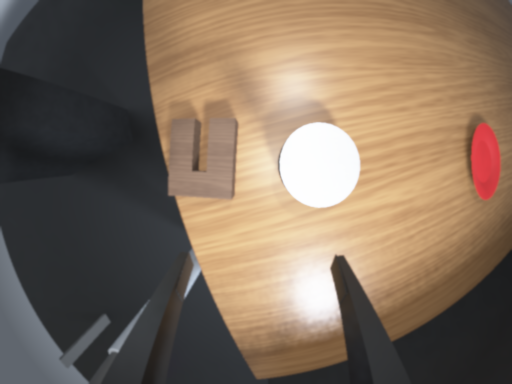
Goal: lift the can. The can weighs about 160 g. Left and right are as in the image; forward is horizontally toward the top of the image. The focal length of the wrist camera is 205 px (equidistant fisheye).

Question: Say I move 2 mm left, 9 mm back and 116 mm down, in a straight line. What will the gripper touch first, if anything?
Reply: The table

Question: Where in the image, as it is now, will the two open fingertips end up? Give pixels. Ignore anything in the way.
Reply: (220, 225) and (301, 227)

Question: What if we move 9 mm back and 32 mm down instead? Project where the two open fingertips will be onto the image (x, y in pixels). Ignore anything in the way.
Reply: (203, 252) and (320, 254)

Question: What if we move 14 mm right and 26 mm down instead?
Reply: (216, 246) and (337, 247)
